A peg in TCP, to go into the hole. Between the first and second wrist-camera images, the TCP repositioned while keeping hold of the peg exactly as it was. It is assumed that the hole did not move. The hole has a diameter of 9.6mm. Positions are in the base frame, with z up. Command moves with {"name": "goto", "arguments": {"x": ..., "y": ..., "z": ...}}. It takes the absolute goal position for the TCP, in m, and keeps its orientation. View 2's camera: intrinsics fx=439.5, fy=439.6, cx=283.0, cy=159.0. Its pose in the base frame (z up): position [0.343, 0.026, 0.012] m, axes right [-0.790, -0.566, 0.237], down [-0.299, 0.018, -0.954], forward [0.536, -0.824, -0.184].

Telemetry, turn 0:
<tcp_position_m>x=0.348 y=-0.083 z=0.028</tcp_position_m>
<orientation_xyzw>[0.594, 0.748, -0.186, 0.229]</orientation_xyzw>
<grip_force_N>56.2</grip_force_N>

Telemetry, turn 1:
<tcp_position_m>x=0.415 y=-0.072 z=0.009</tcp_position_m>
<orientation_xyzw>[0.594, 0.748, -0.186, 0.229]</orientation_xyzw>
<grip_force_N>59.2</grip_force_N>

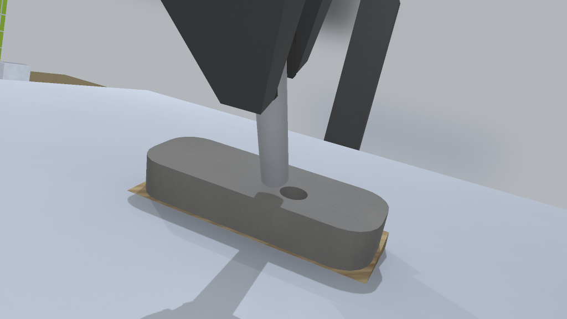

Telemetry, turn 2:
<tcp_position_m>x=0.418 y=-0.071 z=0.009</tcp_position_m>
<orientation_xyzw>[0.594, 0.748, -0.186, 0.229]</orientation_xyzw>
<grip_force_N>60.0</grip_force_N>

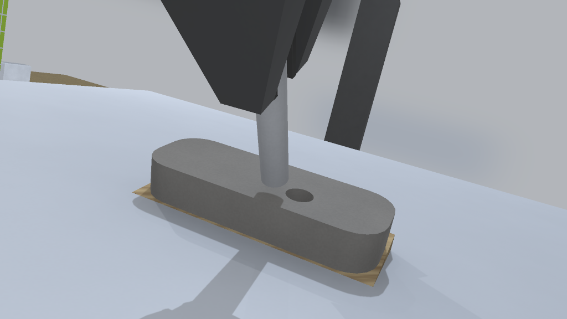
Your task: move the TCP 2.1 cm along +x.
{"name": "goto", "arguments": {"x": 0.439, "y": -0.071, "z": 0.009}}
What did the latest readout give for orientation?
[0.594, 0.748, -0.186, 0.229]
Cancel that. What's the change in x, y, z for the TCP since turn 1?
x=0.003 y=0.001 z=0.000
